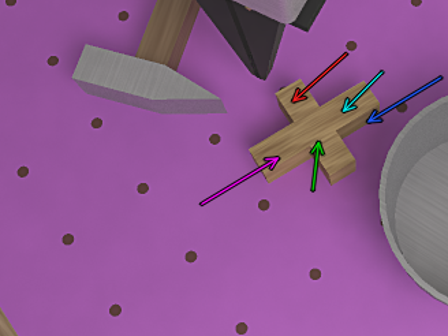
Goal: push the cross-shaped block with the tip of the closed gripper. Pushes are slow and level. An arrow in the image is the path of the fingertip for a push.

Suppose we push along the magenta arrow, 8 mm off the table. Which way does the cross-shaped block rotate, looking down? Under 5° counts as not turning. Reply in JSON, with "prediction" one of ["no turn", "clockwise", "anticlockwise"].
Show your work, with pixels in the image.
The push goes from [201, 204] to [277, 158].
In the image, it goes mostly right.
The center of mass is at [315, 132].
The push's line passes through the center of mass.
Pushing right, through the center of mass, slides it with almost no turn.
Answer: {"prediction": "no turn"}
